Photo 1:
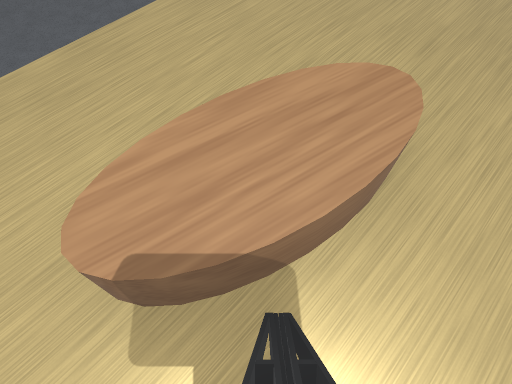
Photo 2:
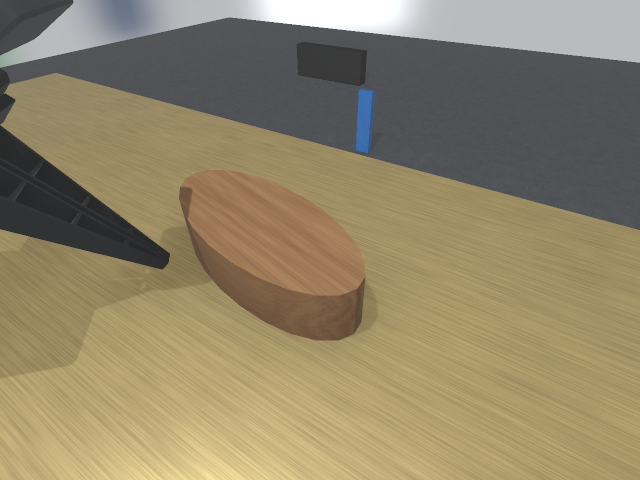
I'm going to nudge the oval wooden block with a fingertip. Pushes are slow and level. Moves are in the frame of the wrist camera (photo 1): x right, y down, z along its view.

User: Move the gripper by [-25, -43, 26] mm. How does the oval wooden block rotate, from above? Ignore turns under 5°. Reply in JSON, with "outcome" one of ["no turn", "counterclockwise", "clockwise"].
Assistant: {"outcome": "clockwise"}
